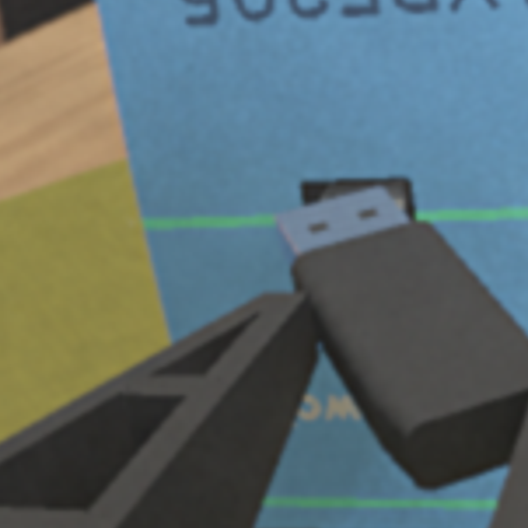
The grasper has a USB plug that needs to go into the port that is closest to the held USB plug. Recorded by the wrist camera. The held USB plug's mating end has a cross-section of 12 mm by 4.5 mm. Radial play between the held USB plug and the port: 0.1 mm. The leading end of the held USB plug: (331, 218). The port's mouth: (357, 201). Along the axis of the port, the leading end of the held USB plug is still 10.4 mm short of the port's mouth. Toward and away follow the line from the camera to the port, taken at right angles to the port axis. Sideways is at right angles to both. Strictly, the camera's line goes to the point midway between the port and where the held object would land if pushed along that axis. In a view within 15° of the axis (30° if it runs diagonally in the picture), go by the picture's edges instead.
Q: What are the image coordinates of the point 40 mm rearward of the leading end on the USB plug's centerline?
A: (469, 409)
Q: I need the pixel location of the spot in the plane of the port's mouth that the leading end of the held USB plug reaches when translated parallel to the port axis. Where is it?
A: (354, 176)
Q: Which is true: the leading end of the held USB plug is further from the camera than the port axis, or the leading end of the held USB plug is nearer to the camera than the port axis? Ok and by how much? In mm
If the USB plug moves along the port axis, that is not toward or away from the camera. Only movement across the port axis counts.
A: Nearer, 2.6 mm
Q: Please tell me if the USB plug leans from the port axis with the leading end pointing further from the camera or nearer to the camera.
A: Further
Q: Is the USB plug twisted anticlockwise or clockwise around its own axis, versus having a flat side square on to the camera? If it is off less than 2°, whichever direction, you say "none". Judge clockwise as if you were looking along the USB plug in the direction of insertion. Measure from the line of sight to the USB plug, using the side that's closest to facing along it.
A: Clockwise
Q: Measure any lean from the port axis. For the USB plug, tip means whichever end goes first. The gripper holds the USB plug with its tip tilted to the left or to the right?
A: The tip is tilted to the left.
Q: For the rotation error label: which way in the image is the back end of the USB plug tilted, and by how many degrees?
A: Right, 26°
